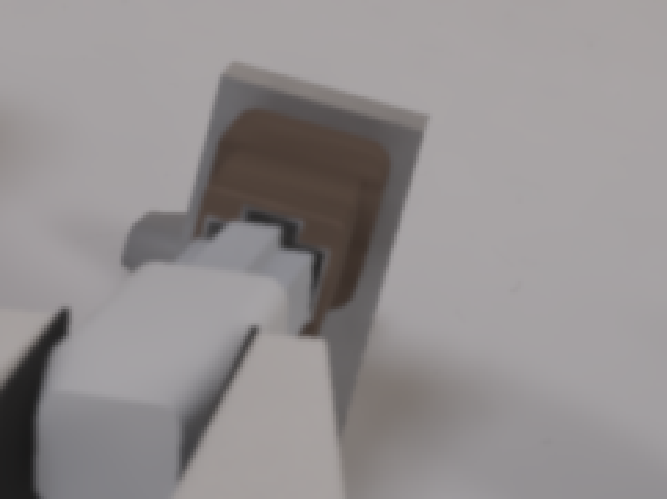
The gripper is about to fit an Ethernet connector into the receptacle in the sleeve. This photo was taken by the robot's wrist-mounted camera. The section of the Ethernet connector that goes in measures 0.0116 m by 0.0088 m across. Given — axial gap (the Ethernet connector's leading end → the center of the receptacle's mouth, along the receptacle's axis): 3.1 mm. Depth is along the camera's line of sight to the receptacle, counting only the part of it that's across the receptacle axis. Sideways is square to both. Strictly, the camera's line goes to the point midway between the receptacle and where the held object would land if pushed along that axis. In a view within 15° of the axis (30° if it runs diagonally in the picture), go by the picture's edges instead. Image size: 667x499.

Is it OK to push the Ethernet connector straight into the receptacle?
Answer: No. Swing the Ethernet connector's tail end 4° right, pivoting on its leading end. Turn it 10° clockwise, as seen from its tail end. Then guide it straight in.
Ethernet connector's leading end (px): [253, 277]
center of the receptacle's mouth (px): [259, 268]
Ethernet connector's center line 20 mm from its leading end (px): [191, 353]
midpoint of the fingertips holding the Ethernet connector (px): [156, 400]
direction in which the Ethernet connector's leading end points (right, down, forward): [0.15, -0.18, 0.97]
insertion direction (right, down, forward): [0.07, -0.20, 0.98]
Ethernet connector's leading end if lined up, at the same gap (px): [253, 279]
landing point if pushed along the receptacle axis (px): [259, 266]
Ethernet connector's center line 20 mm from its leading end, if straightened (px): [209, 357]
